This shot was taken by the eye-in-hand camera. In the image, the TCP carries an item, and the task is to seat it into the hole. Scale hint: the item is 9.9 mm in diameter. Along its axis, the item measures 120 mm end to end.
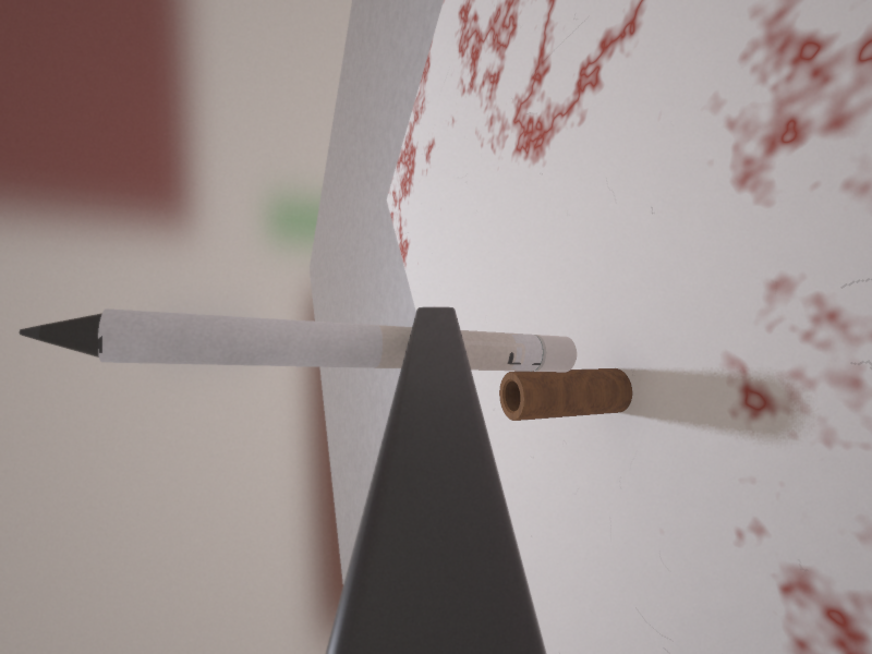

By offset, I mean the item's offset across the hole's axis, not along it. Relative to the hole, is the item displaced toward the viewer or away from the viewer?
Toward the viewer

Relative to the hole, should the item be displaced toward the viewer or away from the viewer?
Away from the viewer

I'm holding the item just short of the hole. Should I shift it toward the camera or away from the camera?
I should shift it away from the camera.

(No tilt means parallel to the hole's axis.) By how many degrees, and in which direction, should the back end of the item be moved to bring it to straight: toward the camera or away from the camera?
2°, away from the camera

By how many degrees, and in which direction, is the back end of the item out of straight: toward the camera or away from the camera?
2°, toward the camera

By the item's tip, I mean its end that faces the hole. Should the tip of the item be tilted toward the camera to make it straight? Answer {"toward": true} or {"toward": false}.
{"toward": true}

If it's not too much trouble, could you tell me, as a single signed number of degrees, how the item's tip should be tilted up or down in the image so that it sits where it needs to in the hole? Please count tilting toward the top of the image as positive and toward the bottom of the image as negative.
+3°

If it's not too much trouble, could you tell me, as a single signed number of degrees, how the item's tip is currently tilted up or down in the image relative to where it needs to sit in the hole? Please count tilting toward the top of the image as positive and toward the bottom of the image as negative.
-3°

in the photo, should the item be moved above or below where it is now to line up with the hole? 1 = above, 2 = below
2

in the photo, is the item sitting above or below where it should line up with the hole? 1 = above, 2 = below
1

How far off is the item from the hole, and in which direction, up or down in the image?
12.2 mm up
